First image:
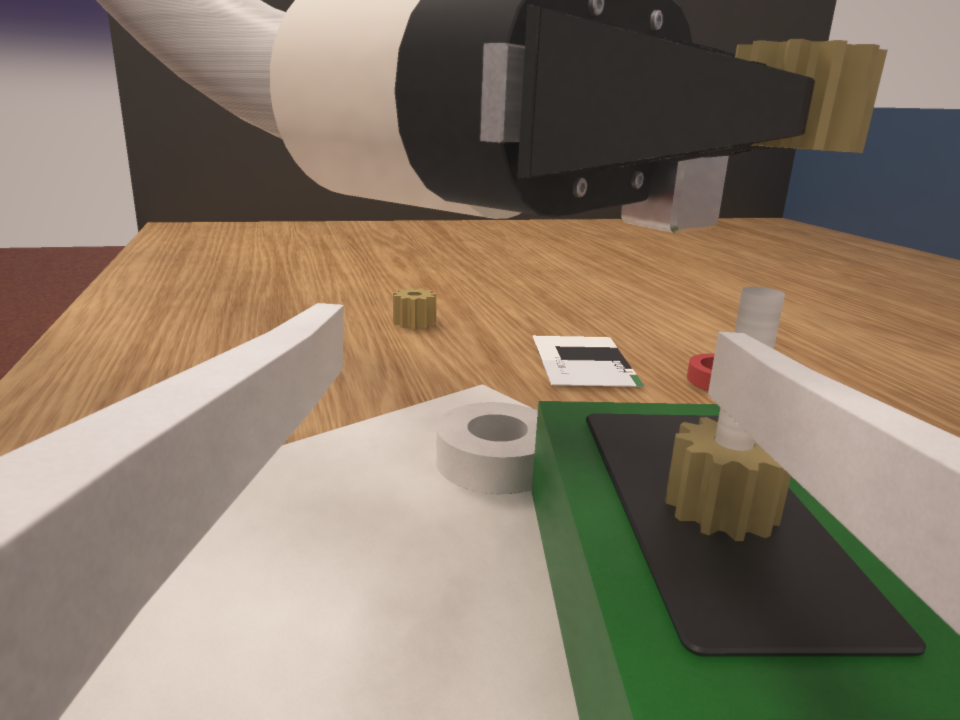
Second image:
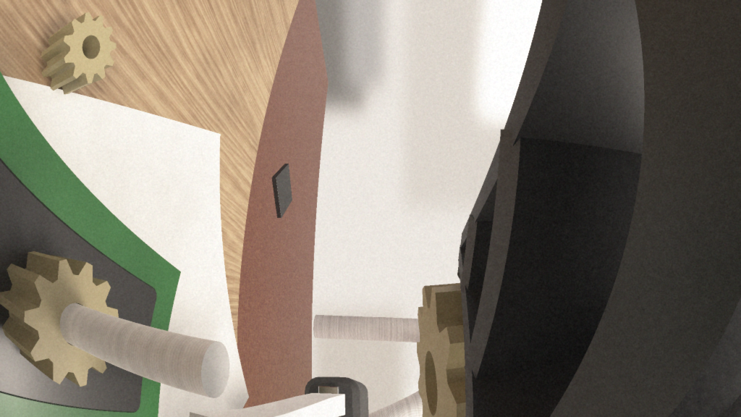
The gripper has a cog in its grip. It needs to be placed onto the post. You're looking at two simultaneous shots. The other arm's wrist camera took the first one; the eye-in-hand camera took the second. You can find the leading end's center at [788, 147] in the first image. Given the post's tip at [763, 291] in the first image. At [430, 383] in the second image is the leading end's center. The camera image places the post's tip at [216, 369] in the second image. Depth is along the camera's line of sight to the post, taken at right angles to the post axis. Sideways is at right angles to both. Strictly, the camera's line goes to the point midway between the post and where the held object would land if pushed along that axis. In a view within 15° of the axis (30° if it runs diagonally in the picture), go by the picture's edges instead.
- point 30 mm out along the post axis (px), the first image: [787, 168]
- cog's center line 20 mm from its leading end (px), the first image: [807, 55]
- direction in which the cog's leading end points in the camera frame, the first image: [-0.07, 0.94, 0.32]
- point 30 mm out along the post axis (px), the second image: [399, 384]
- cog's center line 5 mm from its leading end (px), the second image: [462, 379]
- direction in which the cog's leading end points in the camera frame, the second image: [-1.00, 0.04, 0.01]
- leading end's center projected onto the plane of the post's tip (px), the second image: [213, 369]
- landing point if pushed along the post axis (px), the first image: [761, 290]
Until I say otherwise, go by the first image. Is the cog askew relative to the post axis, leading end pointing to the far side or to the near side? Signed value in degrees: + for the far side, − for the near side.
-2
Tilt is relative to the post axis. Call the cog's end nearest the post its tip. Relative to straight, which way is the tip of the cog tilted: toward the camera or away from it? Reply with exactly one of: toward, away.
toward
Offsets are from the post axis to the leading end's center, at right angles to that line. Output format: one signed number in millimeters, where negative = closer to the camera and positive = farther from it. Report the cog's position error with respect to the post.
1.0
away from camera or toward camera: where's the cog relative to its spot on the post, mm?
away from camera, 1.0 mm
